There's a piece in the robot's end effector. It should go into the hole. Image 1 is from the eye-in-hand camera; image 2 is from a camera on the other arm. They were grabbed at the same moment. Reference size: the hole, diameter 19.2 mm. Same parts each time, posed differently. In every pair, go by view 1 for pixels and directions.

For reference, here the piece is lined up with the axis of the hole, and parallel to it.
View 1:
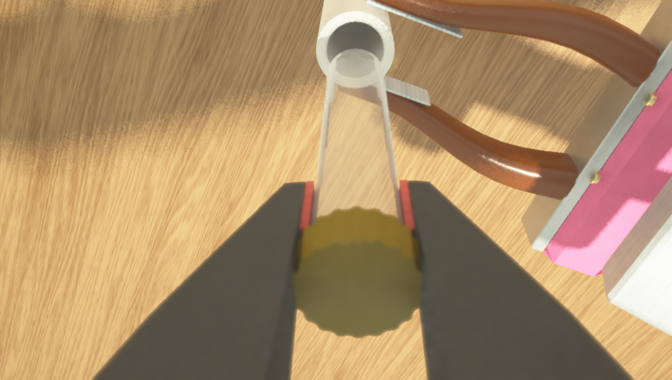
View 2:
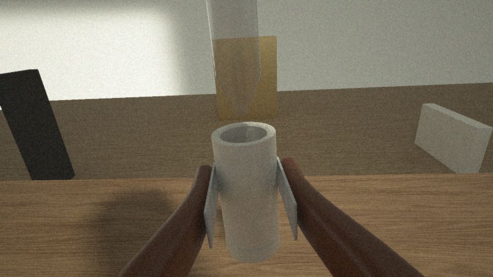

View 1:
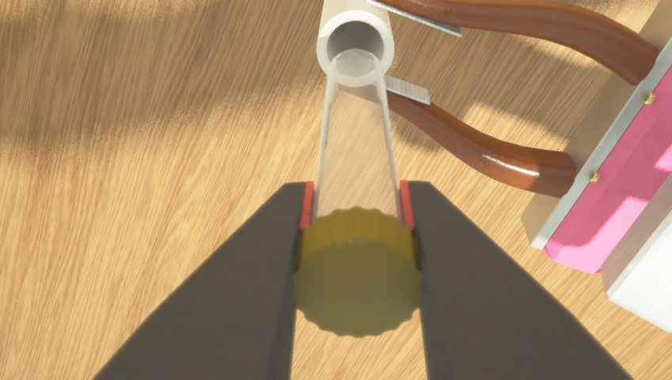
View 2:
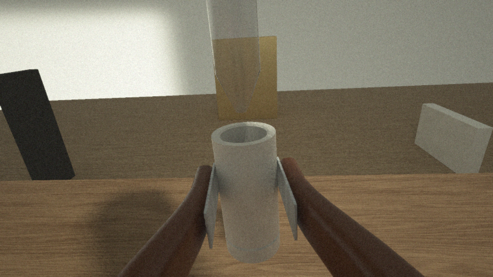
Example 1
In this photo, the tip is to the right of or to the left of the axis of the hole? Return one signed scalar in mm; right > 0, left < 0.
0.0

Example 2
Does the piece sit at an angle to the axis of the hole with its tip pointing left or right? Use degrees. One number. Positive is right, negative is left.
0

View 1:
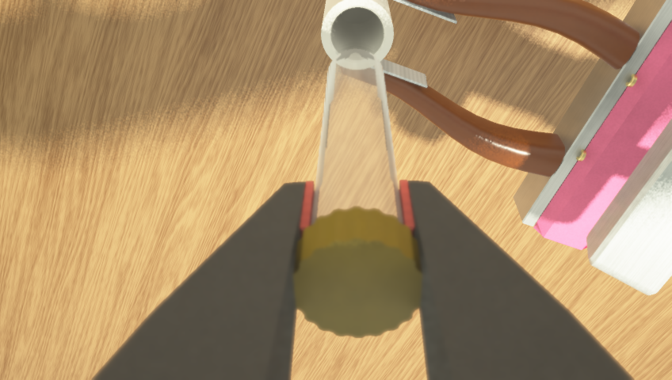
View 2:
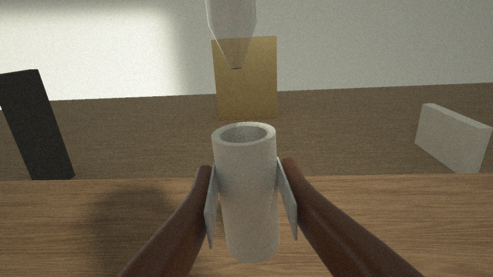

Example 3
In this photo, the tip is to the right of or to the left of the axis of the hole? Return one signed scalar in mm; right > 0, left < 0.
-0.8

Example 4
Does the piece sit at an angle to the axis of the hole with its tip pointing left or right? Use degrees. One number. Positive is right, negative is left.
0

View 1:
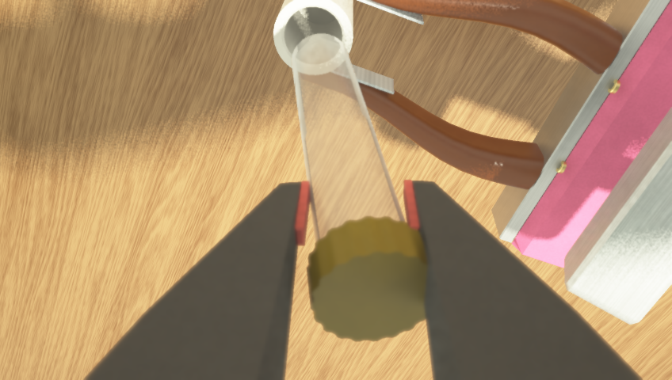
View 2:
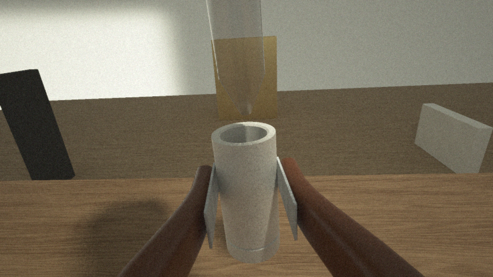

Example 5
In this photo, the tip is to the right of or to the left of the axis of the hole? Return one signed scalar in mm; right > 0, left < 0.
+1.0

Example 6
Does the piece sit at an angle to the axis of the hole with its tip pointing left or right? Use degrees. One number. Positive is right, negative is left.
-9
